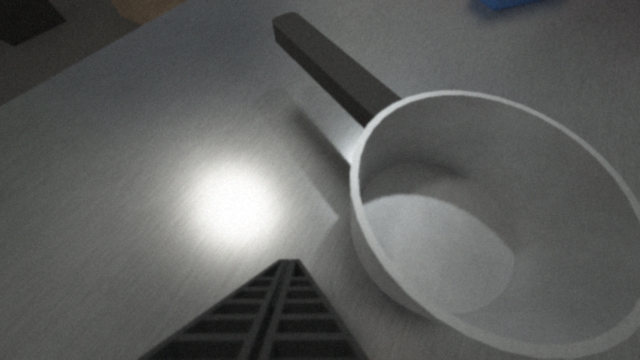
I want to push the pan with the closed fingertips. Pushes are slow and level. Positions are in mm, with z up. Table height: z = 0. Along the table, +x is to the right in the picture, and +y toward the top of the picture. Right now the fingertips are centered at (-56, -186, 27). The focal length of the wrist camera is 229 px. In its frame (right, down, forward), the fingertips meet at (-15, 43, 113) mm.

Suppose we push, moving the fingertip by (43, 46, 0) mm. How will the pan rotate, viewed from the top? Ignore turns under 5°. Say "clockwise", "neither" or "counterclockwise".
clockwise

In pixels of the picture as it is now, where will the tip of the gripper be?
(366, 185)
